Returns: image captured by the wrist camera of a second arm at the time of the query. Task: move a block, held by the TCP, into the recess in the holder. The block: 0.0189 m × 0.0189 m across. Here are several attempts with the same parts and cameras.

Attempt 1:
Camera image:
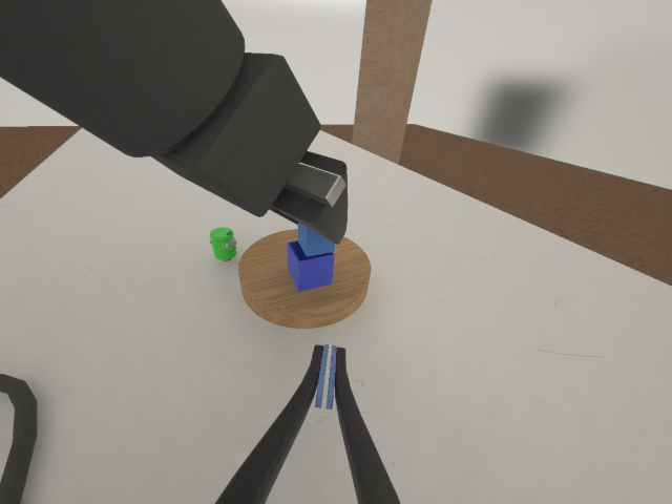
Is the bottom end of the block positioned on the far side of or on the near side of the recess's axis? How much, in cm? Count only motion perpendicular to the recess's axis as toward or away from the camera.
0.16 cm to the far side
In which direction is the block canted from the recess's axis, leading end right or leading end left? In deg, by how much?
0°
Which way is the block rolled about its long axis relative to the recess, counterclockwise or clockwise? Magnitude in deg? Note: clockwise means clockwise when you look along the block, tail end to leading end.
2° clockwise
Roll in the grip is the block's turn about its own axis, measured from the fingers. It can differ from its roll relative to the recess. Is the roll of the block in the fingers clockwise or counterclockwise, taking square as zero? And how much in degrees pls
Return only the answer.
28° clockwise
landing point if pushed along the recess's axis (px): [315, 247]

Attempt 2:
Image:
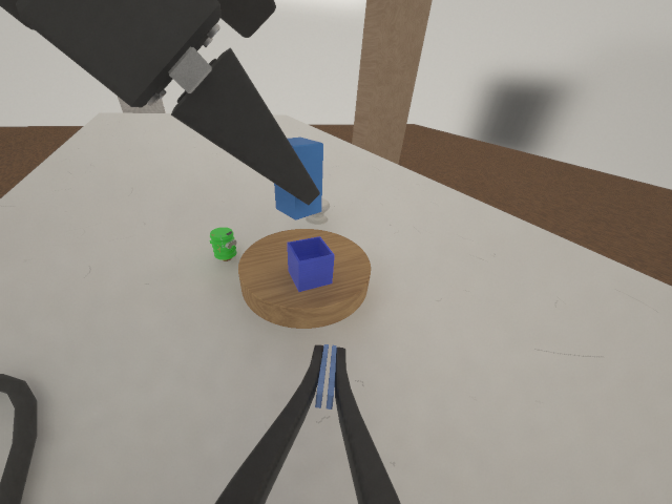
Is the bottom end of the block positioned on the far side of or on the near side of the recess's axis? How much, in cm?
0.28 cm to the near side
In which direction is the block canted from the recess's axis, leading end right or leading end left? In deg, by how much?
1° right
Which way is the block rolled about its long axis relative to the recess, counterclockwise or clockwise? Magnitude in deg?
19° counterclockwise
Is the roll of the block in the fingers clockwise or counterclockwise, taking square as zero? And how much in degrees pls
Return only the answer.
19° counterclockwise
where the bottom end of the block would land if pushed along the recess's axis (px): [299, 250]

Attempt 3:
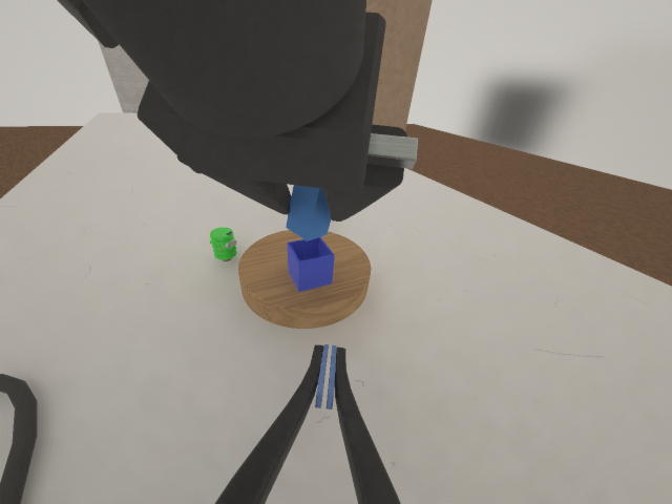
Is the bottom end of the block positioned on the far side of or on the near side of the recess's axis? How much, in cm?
0.19 cm to the far side
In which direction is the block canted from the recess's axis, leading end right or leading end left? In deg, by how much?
11° left
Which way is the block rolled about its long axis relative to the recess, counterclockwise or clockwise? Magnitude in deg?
26° counterclockwise
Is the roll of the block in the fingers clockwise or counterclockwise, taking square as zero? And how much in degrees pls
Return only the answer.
30° clockwise
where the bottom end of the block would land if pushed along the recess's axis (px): [306, 246]

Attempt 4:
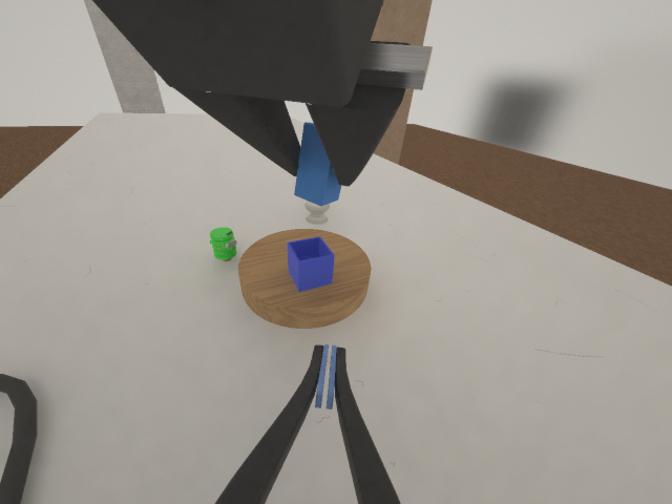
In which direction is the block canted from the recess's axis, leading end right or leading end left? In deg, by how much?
8° left
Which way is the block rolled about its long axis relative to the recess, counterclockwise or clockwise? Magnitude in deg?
34° counterclockwise
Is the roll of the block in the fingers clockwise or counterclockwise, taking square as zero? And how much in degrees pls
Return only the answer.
11° clockwise
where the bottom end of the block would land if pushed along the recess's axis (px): [315, 248]

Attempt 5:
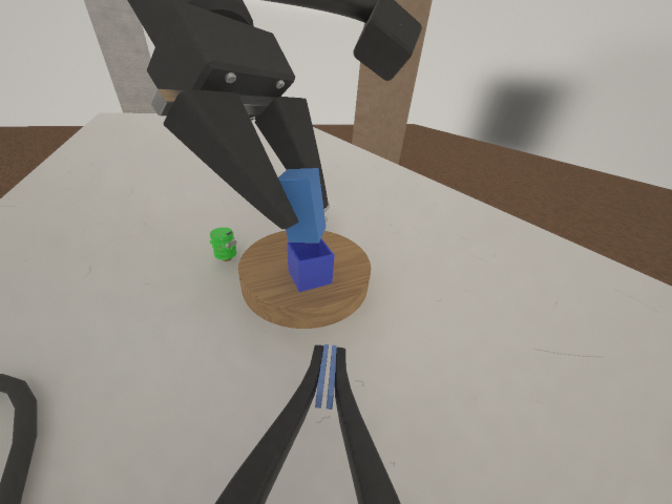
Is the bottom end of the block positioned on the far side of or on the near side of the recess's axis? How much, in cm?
0.41 cm to the near side
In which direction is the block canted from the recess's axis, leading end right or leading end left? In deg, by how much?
10° right
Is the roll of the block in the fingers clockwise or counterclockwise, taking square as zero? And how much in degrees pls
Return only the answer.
18° counterclockwise
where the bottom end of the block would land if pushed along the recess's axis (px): [307, 251]

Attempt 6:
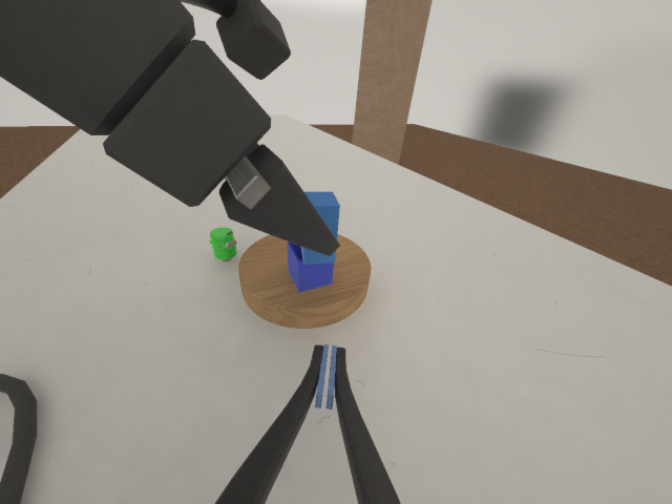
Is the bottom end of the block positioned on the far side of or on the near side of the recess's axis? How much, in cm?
0.95 cm to the near side
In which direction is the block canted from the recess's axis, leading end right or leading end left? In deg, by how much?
0°
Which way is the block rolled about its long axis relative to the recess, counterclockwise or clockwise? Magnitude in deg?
14° clockwise
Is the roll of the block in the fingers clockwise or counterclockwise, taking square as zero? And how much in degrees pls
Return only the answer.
16° clockwise
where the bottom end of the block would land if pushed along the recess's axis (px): [317, 257]

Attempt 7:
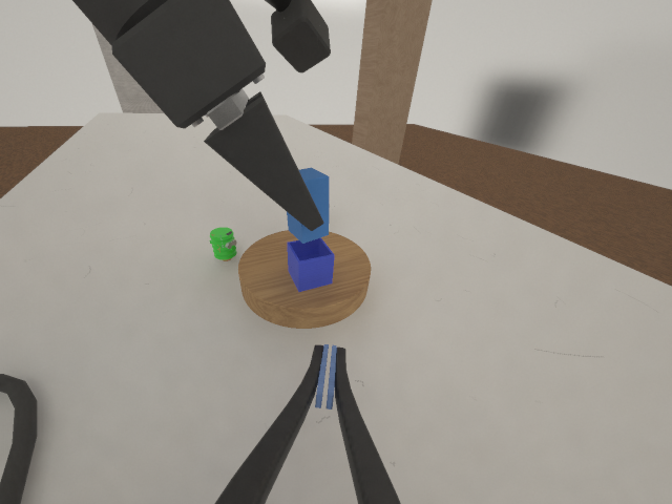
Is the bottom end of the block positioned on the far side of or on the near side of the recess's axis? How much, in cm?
0.17 cm to the far side
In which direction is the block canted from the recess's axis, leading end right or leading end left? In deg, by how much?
3° right
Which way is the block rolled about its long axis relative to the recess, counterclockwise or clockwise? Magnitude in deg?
10° counterclockwise
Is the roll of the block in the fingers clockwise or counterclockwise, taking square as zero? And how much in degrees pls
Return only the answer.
21° counterclockwise
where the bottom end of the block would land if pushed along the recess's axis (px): [308, 247]

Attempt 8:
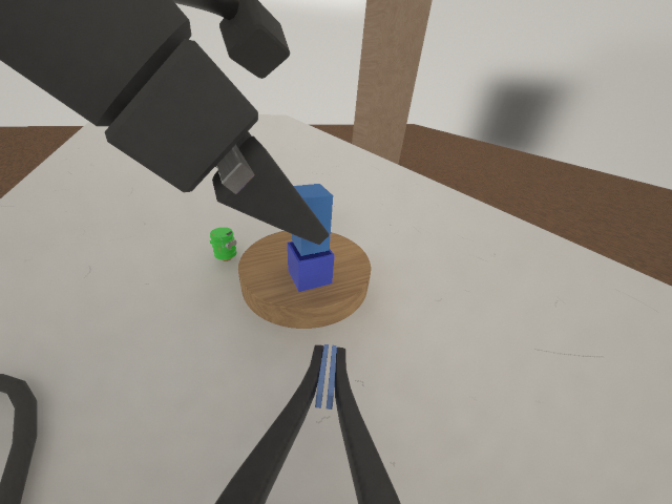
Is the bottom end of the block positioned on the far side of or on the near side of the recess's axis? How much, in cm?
0.00 cm
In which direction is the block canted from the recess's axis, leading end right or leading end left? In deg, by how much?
0°
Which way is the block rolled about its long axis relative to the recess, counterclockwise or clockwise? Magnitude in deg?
0°
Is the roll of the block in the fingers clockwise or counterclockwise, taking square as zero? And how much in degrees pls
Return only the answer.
0°
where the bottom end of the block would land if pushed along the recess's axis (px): [310, 248]
